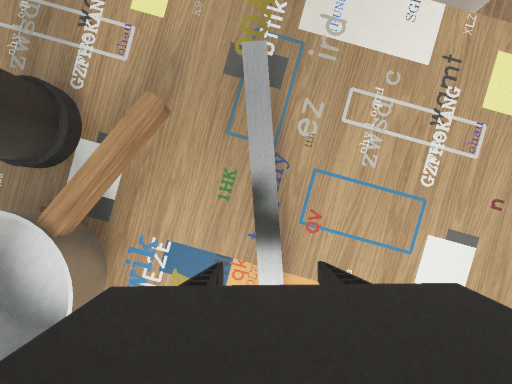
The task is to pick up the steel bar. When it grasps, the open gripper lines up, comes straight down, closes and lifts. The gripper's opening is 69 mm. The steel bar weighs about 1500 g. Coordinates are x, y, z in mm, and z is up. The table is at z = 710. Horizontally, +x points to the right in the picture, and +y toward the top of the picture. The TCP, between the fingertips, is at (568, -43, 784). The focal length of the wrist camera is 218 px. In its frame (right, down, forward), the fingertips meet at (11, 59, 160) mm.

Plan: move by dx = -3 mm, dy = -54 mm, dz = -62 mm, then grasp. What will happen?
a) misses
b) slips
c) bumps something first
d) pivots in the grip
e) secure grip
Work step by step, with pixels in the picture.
Open fingertips: (229, 301) and (297, 301)
Their height above the table: 12 mm
Way in: clear.
The fingers overlap it by 20 mm from their tips.
Width at the pads: 23 mm
Once gripped, the pads press on it head-on.
Weight: about 1500 g
Center of mass: (263, 181), 124 mm horizontally from the middle of where it's gripped
That's more twist than the pads can resist.
Answer: d

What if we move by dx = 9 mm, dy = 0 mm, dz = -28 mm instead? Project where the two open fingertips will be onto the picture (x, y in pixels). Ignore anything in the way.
(238, 259) and (318, 259)

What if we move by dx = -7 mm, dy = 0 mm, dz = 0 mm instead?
(213, 272) and (307, 271)

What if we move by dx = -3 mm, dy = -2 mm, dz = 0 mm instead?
(219, 275) and (313, 274)

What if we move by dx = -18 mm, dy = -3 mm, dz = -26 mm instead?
(206, 264) and (287, 263)

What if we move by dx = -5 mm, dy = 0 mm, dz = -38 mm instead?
(224, 256) and (300, 255)

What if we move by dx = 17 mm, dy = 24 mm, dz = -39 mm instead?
(248, 230) and (323, 229)

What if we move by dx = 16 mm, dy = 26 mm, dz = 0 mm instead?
(245, 236) and (339, 235)

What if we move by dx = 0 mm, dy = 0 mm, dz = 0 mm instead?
(223, 272) and (317, 271)
